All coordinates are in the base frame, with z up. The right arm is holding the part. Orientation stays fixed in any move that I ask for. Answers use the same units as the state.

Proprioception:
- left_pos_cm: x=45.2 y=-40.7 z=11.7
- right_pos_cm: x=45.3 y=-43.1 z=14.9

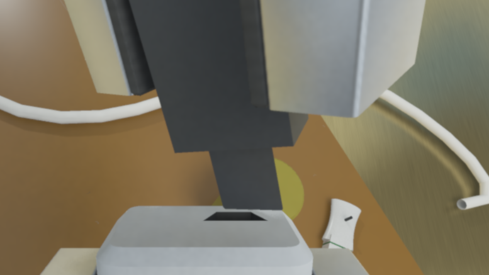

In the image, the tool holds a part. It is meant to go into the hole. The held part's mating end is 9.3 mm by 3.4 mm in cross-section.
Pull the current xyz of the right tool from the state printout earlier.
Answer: x=45.3 y=-43.1 z=14.9
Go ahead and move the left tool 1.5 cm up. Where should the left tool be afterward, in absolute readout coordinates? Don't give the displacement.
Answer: x=45.2 y=-40.7 z=13.2
